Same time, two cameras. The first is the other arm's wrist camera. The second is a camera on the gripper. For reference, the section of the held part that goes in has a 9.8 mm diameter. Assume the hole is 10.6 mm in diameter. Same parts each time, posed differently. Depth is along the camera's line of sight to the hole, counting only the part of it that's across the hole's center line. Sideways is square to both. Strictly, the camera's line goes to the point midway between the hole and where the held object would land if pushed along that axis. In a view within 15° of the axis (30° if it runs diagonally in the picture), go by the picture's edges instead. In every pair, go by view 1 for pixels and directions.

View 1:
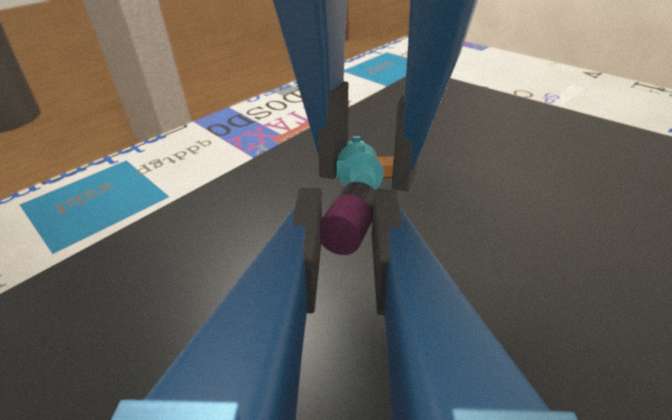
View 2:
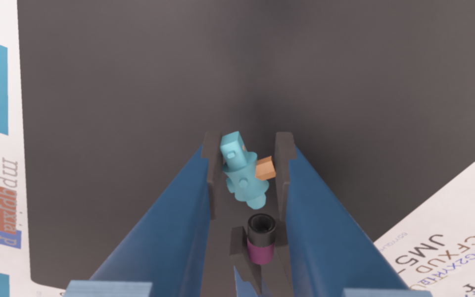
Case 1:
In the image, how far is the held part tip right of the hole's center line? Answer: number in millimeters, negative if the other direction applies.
-2.0
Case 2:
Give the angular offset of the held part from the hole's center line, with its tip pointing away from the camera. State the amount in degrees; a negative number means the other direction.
-17
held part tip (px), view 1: [364, 182]
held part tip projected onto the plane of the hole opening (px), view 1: [354, 198]
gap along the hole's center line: 12.9 mm

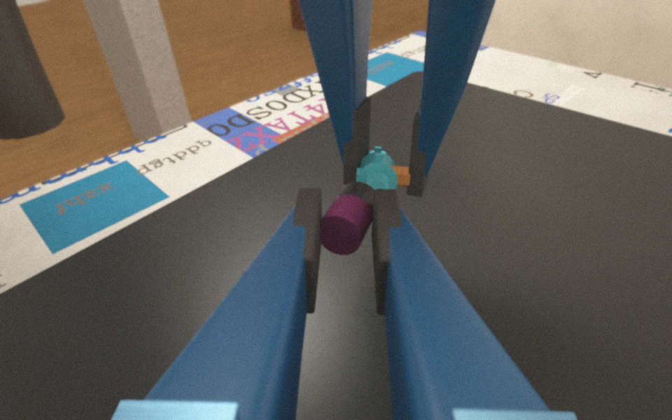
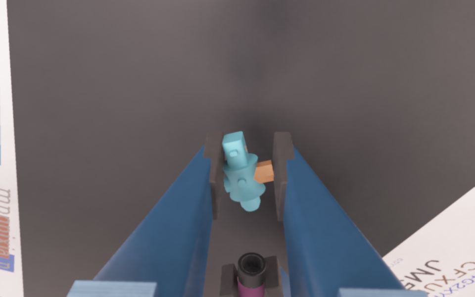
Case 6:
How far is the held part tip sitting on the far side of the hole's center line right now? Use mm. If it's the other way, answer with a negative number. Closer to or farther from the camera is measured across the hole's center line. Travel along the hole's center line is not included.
+10.1
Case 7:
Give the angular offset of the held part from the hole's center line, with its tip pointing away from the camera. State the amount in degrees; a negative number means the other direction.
-14
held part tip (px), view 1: [377, 188]
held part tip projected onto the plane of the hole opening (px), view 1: [357, 224]
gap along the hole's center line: 28.9 mm

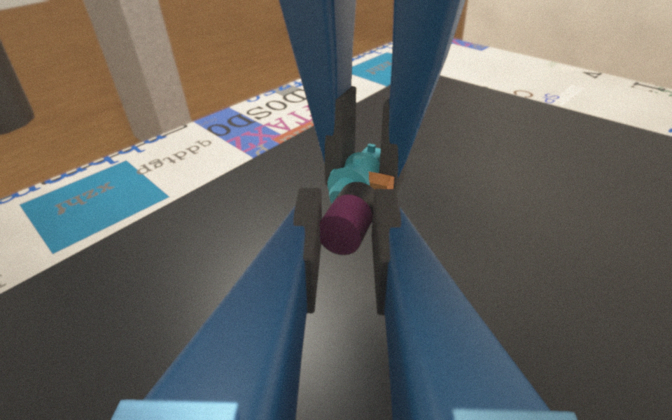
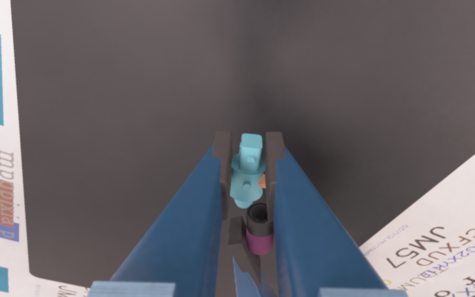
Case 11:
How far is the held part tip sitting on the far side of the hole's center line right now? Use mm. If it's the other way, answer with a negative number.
+7.2
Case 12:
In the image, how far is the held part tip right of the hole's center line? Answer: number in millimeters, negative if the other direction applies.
-6.8
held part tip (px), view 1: [338, 199]
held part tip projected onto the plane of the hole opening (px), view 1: [335, 203]
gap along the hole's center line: 2.9 mm

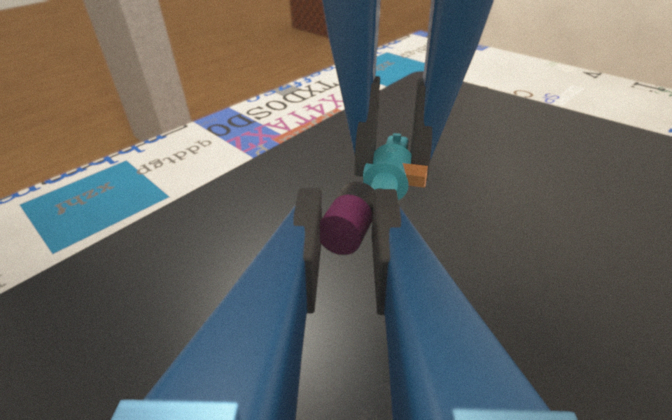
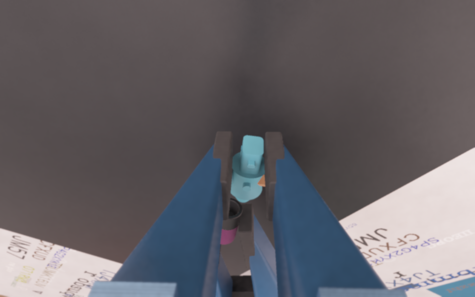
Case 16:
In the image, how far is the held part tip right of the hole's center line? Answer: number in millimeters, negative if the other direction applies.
+6.1
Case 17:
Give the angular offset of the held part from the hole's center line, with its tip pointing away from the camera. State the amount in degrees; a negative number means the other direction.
+3
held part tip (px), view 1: [381, 196]
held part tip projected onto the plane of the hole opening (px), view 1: [375, 206]
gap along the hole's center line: 8.0 mm

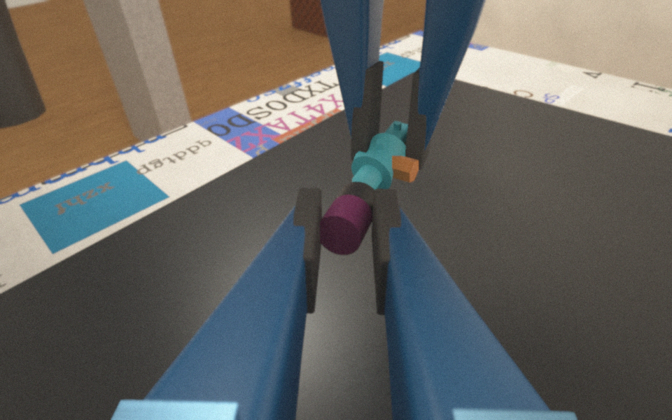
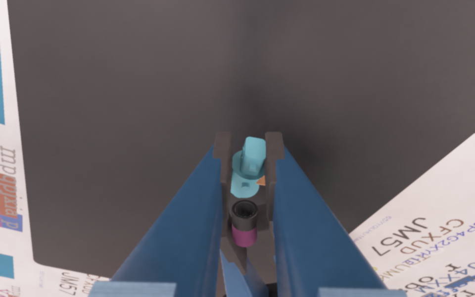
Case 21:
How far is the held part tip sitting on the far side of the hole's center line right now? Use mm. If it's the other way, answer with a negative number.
+3.2
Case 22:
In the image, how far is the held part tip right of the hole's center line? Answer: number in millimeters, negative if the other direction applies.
-2.0
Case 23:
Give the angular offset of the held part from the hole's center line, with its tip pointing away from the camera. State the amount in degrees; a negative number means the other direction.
+18
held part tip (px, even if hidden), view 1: [360, 189]
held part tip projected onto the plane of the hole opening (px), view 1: [351, 202]
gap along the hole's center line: 11.0 mm

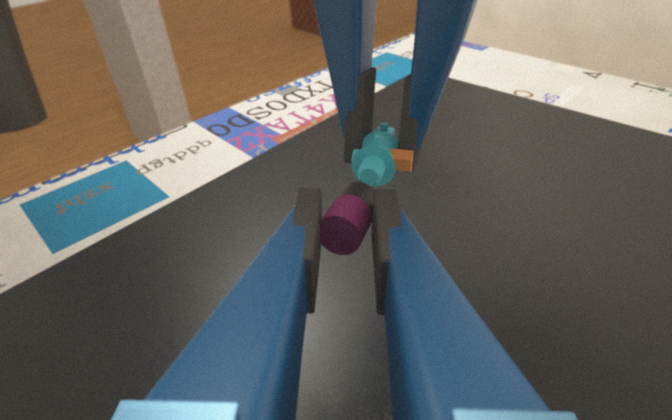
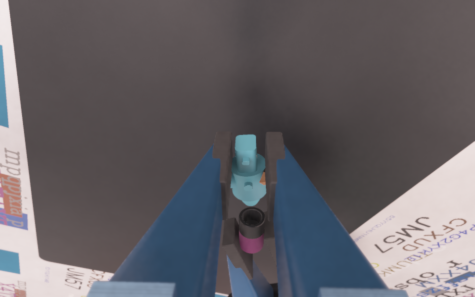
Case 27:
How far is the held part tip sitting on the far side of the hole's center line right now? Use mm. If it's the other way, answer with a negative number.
-1.2
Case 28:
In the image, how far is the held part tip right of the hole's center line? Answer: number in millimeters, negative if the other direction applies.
-1.5
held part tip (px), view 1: [368, 177]
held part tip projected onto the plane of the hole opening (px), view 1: [357, 194]
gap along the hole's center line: 14.7 mm
